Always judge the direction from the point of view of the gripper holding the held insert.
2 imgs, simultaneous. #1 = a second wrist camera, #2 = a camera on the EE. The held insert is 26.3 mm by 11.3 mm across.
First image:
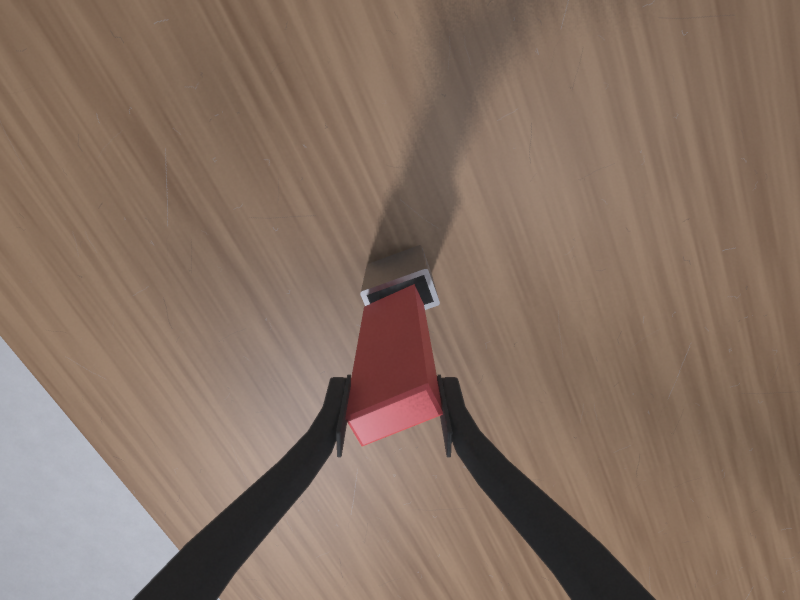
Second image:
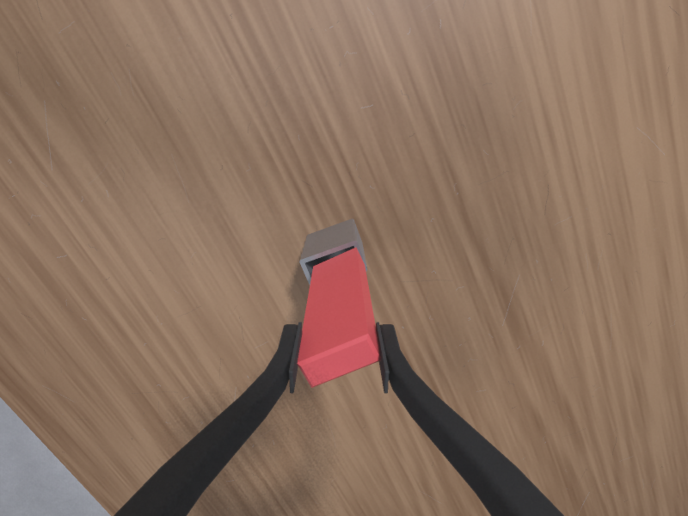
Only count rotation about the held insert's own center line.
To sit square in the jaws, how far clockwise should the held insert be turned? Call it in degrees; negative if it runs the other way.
25
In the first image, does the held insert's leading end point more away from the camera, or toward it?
away
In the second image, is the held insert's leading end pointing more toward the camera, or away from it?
away
